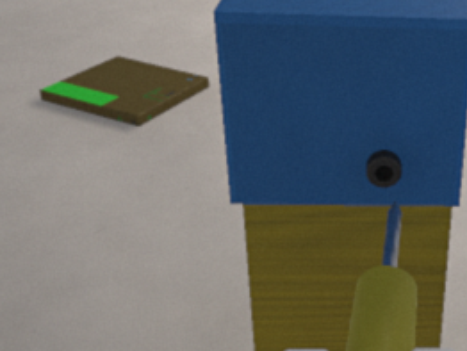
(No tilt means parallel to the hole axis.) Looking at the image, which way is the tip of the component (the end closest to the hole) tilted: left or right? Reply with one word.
right
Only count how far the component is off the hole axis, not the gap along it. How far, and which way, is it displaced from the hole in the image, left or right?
2.0 mm right
